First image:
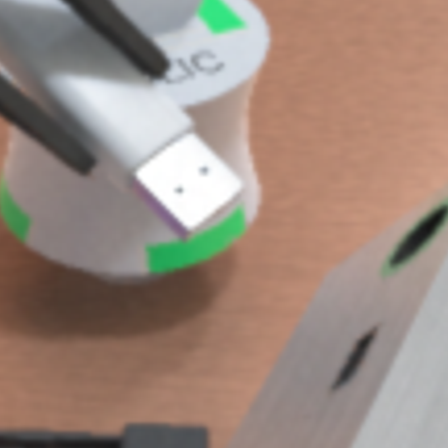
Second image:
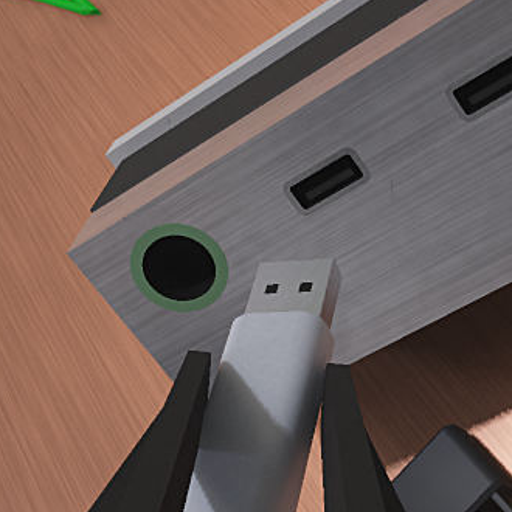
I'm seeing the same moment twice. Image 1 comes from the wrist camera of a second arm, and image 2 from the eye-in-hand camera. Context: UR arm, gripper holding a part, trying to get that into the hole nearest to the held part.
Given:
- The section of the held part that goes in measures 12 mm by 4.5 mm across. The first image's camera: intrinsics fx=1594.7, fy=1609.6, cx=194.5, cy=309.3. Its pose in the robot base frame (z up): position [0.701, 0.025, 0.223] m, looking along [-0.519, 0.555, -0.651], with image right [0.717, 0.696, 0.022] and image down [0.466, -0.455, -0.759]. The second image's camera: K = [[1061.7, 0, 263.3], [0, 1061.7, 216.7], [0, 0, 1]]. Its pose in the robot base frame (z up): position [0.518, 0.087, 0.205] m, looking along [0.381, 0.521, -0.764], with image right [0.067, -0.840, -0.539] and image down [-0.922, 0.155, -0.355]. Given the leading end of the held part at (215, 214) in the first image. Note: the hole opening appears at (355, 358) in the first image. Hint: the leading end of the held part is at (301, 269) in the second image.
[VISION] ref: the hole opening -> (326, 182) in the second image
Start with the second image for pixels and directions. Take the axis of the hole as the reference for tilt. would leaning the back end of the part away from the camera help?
no
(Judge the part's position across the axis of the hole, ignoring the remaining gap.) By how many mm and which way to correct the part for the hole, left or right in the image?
1.2 mm right
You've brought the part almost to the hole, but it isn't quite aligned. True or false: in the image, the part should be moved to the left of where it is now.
False
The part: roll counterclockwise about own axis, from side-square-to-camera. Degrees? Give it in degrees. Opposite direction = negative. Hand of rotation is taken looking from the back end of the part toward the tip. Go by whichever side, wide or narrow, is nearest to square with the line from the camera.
28
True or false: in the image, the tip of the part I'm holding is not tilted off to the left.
True
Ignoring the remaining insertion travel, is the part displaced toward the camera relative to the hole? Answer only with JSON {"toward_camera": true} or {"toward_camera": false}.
{"toward_camera": false}
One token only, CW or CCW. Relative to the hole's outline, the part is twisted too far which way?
CW
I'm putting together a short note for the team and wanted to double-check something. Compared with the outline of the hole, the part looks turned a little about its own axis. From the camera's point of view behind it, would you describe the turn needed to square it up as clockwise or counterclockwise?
Counterclockwise
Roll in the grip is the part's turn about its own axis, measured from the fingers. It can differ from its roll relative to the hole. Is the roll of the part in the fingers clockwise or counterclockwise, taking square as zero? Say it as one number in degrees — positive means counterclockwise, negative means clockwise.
22
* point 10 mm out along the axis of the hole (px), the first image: (308, 314)
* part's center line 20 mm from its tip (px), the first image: (124, 123)
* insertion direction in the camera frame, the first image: [0.72, 0.67, 0.16]
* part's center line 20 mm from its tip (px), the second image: (271, 377)
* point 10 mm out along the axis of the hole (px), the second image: (321, 206)
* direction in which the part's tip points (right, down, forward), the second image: [0.23, -0.70, 0.68]
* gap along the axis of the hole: 30.6 mm
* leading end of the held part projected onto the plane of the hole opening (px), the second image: (318, 186)
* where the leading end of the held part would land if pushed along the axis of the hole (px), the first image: (359, 351)
